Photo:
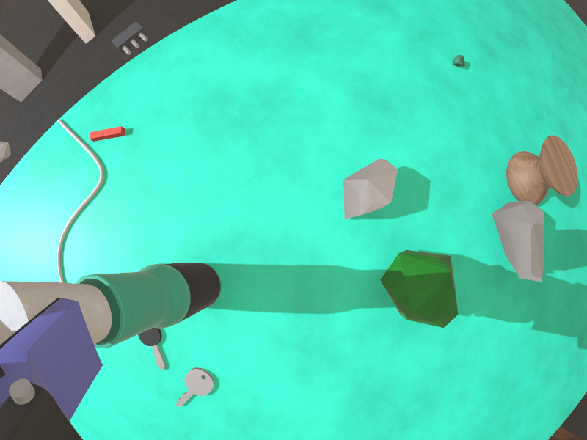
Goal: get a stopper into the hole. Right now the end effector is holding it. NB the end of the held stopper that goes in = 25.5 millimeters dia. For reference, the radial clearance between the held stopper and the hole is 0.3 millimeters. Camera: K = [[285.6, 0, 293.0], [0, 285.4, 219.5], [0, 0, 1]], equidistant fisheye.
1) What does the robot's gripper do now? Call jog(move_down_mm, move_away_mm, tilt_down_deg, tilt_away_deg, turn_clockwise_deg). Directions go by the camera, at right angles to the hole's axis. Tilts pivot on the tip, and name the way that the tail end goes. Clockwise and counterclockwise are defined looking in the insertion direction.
jog(0.0, -0.2, 0, 0, 0)
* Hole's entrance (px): (94, 312)
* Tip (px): (89, 313)
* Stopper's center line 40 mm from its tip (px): (6, 331)
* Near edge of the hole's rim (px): (118, 306)
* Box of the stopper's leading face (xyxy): [70, 284, 111, 341]
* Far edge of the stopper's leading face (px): (71, 317)
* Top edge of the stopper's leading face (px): (82, 284)
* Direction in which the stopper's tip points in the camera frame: [0.00, 0.13, 0.99]
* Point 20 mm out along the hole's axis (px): (59, 320)
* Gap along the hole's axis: 2.6 mm
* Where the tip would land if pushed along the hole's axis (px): (93, 312)
